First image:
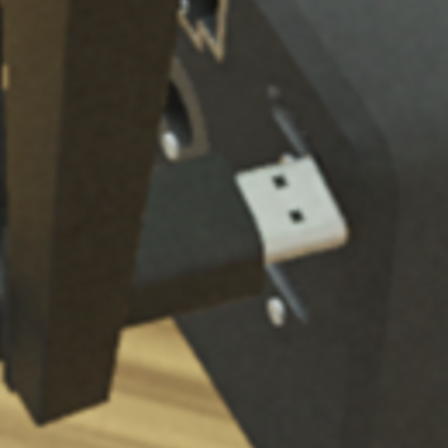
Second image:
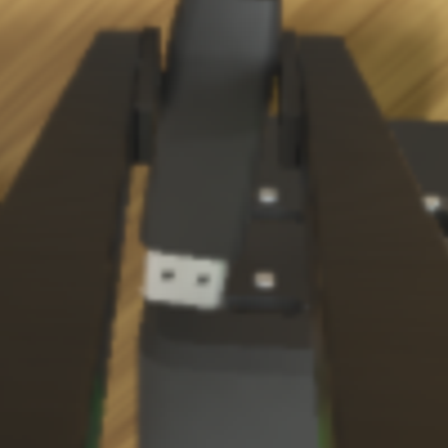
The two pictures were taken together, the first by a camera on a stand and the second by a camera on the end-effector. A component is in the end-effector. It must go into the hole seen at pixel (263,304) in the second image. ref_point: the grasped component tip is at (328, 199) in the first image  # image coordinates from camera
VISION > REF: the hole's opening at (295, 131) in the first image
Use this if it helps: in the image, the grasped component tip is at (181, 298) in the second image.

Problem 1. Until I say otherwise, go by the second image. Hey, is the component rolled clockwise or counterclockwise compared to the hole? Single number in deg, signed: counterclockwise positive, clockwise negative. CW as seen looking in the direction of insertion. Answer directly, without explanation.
+2

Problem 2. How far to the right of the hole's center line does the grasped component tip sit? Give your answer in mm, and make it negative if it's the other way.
-8.6

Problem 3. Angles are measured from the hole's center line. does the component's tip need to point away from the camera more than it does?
yes

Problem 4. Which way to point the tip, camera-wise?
Away from the camera.
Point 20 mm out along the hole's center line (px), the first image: (66, 212)
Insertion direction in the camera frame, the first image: [0.92, -0.27, 0.30]
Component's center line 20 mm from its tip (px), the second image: (209, 127)
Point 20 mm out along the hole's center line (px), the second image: (270, 137)
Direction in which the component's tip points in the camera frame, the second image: [-0.15, 0.90, 0.41]
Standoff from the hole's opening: 1.8 mm
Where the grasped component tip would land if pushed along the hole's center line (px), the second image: (180, 312)
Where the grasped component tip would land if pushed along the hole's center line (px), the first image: (349, 192)

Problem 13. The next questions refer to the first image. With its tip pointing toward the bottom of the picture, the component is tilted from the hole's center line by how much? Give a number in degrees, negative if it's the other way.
+5

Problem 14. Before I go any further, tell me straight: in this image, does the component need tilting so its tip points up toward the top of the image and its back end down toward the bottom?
Yes
